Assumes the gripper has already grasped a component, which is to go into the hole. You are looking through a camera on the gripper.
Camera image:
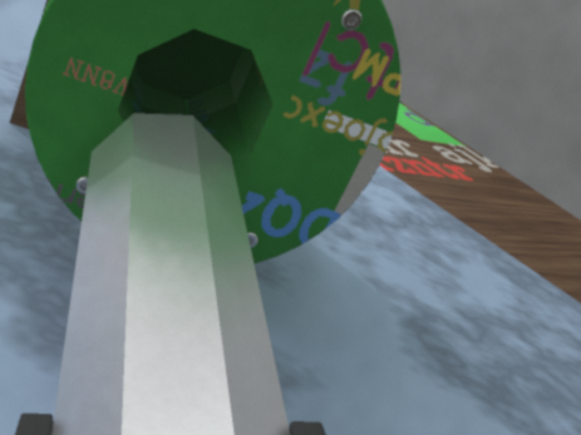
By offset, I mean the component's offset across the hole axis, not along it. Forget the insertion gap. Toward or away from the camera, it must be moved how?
Toward the camera
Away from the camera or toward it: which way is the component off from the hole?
away
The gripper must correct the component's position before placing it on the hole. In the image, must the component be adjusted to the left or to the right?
To the right
